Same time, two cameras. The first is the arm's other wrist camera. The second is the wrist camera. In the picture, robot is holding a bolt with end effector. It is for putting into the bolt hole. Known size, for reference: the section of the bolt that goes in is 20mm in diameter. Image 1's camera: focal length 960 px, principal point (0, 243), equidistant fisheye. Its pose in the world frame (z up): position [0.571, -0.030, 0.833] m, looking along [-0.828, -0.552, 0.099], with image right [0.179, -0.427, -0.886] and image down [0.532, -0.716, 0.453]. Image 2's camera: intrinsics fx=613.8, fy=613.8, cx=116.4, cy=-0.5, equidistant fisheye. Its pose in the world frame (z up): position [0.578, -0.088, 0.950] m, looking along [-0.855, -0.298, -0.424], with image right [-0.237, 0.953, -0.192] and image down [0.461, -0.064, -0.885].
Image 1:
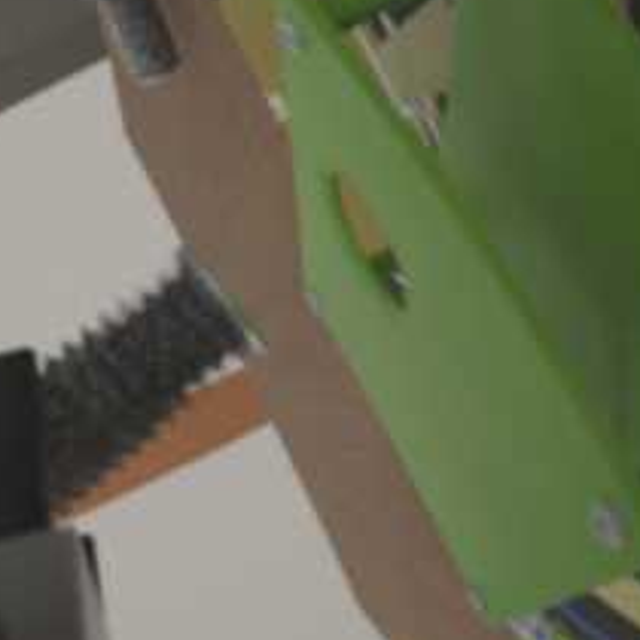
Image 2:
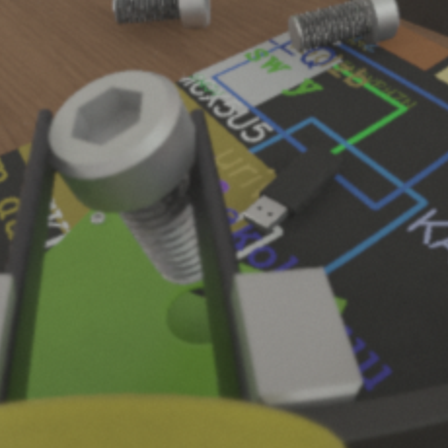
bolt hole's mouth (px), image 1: (364, 244)
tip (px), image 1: (226, 295)
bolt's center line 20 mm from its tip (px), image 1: (114, 388)
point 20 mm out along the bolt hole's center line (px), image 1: (233, 313)
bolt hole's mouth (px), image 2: (202, 312)
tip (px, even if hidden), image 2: (191, 254)
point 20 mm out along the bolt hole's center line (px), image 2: (194, 270)
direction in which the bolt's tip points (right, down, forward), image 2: [0.39, 0.79, 0.47]
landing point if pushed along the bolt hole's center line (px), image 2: (198, 295)
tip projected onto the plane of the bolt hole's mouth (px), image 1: (346, 232)
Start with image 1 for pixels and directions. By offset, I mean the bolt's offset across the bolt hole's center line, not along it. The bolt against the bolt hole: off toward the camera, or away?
away
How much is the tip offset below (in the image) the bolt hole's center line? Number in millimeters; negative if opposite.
-3
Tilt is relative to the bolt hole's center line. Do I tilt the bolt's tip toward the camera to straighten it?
No.
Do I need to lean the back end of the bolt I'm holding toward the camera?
Yes.
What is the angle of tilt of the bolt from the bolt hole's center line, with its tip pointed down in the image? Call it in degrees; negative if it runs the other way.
-13
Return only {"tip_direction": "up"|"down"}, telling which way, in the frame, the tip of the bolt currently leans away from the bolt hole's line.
{"tip_direction": "up"}
